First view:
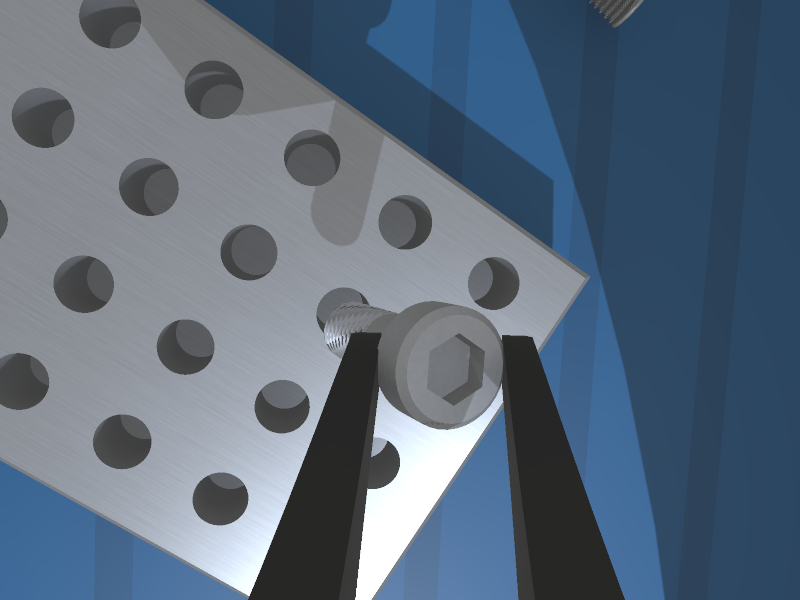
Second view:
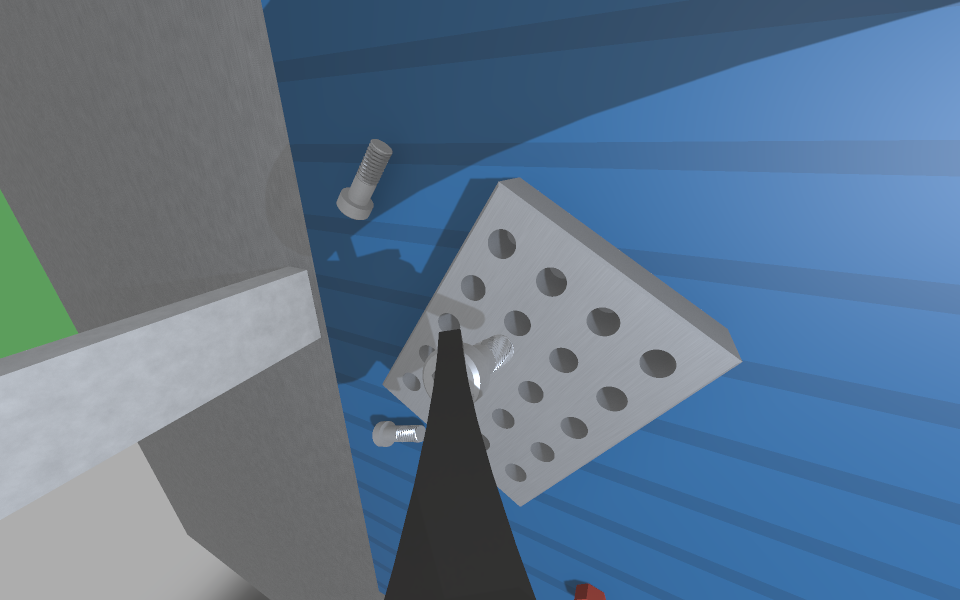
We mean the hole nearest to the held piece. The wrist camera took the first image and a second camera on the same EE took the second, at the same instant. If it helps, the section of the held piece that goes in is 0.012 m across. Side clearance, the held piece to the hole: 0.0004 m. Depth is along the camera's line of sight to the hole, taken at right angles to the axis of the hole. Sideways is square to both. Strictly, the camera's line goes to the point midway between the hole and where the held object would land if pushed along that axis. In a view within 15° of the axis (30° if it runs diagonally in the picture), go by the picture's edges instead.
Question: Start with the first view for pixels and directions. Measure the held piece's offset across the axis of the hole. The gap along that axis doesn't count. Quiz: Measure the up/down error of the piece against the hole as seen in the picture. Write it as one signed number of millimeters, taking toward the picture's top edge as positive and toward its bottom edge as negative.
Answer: -0.8 mm
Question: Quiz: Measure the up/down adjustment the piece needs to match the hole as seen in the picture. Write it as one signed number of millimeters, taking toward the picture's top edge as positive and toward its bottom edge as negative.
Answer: +0.8 mm
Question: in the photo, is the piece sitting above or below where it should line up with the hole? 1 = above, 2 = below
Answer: 2
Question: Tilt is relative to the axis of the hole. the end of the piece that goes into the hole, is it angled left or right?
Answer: left
